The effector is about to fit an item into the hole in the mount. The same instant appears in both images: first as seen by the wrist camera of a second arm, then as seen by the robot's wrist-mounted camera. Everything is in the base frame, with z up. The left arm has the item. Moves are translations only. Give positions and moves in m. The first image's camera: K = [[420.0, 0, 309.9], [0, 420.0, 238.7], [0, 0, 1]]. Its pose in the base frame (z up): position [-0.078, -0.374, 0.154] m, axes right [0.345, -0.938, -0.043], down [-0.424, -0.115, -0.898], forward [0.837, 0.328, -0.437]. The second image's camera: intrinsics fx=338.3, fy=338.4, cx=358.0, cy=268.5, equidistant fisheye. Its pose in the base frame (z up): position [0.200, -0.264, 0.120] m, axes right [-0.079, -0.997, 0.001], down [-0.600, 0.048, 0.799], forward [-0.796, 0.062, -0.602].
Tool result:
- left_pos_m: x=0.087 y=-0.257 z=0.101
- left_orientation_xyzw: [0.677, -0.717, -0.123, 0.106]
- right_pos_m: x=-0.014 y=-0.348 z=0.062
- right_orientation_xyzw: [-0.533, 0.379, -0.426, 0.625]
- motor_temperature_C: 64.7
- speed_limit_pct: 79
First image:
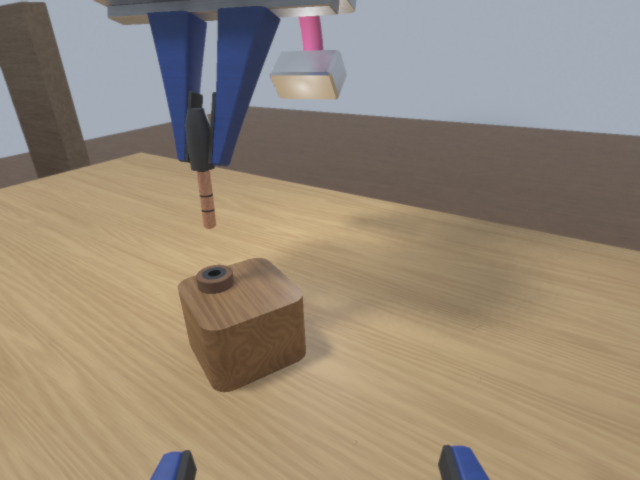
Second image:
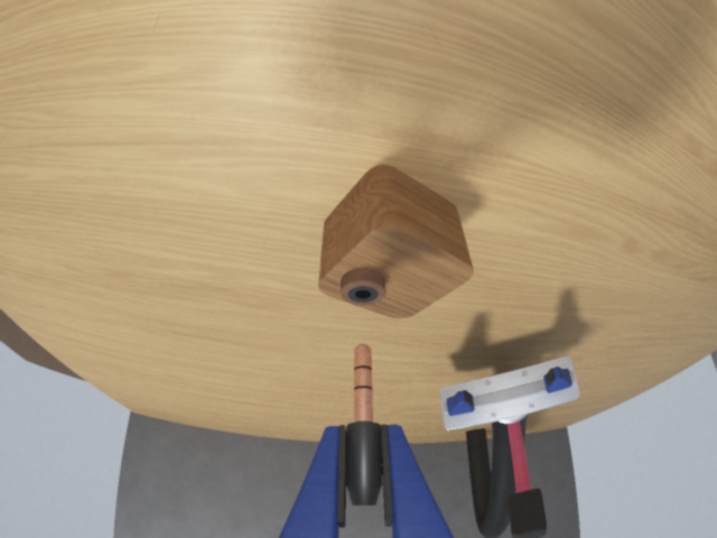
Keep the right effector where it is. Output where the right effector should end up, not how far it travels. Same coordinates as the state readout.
x=-0.014 y=-0.348 z=0.062

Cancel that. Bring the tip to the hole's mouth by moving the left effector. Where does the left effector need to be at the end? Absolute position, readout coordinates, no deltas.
x=0.084 y=-0.257 z=0.076
